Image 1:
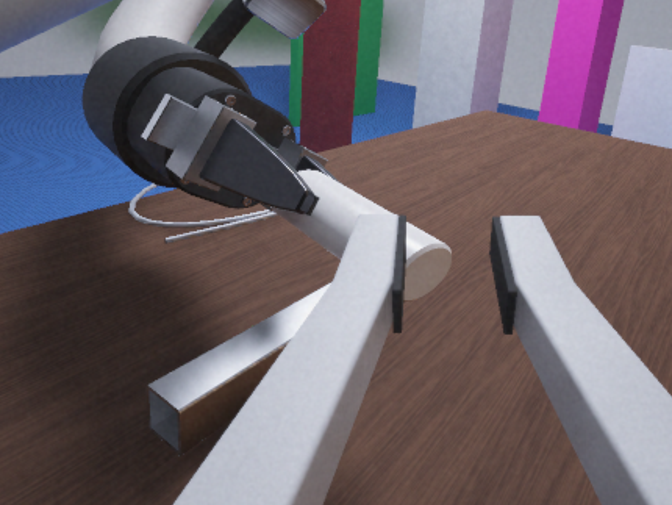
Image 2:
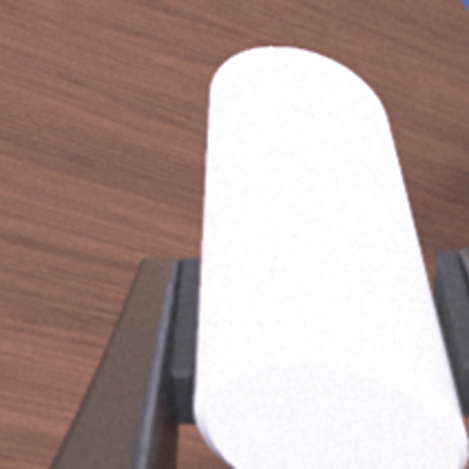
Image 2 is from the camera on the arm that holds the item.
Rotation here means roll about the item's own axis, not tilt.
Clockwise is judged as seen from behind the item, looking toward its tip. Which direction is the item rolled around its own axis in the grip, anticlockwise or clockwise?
Clockwise
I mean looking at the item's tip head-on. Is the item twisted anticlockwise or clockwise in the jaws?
Anticlockwise
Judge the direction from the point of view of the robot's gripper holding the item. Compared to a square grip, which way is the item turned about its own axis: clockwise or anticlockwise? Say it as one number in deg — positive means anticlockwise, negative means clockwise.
-30
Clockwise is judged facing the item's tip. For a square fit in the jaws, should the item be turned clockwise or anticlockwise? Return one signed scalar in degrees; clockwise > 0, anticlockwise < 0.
+30
